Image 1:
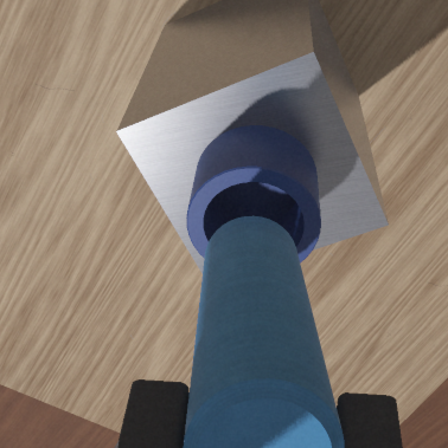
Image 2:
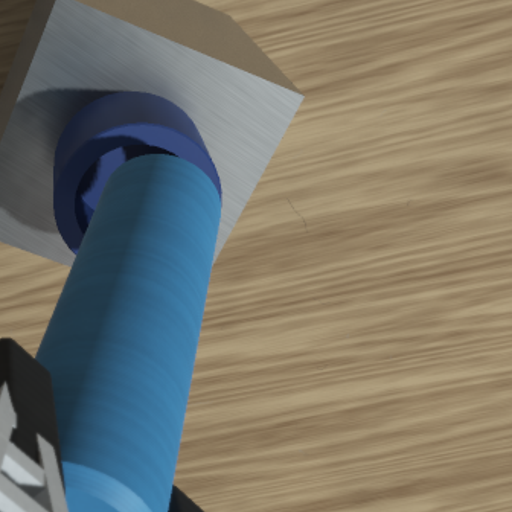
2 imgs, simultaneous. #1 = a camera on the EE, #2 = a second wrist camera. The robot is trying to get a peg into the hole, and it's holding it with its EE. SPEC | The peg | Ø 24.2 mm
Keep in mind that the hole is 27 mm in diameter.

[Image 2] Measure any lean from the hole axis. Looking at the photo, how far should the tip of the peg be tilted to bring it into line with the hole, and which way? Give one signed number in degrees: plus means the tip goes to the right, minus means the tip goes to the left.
-16°

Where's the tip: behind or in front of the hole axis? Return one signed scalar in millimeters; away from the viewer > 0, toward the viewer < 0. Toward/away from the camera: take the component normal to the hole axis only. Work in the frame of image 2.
-2.3

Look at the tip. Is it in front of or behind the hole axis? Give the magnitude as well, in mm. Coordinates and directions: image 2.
In front, 2.3 mm

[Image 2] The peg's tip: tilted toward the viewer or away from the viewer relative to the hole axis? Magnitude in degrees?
Toward, 5 degrees

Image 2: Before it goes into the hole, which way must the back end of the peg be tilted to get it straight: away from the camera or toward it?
The back end must be tilted 5° toward the camera.

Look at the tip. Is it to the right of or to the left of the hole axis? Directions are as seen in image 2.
Right

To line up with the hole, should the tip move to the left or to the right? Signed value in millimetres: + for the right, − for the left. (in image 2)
-5.0
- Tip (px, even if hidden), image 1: (251, 257)
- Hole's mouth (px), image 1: (253, 225)
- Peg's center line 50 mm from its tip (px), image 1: (257, 351)
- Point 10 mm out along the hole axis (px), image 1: (252, 247)
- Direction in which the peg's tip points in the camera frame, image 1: [-0.02, -0.21, 0.98]
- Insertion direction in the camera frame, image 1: [0.04, -0.48, 0.88]
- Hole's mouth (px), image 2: (137, 204)
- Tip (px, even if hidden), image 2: (162, 202)
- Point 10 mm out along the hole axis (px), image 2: (141, 224)
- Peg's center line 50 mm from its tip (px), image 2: (114, 366)
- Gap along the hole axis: 6.9 mm
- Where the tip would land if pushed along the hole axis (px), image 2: (158, 189)
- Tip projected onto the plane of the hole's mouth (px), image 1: (252, 242)
